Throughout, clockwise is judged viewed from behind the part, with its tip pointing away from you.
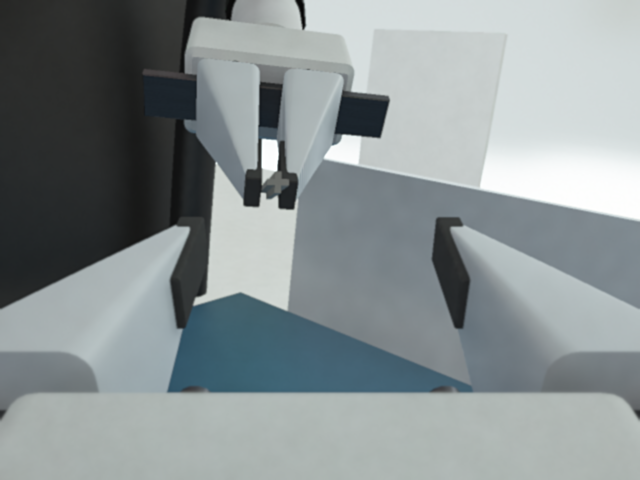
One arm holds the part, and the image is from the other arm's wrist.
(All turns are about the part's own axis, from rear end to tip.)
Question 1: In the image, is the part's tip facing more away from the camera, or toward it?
Toward
